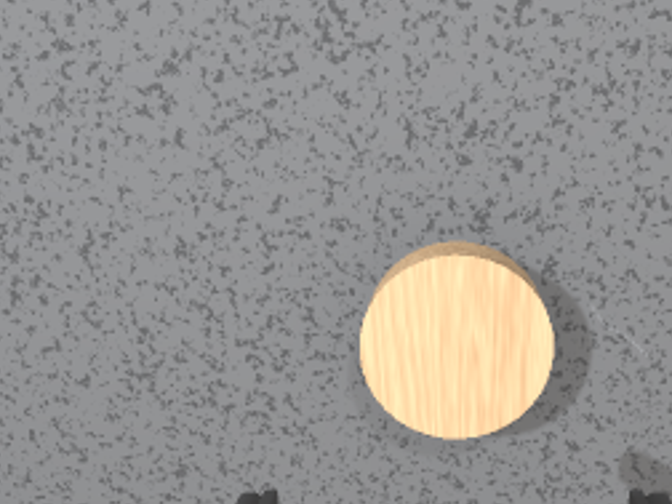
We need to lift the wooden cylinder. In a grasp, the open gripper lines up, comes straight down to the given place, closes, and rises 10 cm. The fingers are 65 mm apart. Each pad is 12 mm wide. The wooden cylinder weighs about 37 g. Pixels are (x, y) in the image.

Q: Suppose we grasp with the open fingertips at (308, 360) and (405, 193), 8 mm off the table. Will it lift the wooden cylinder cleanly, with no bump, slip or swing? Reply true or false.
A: false
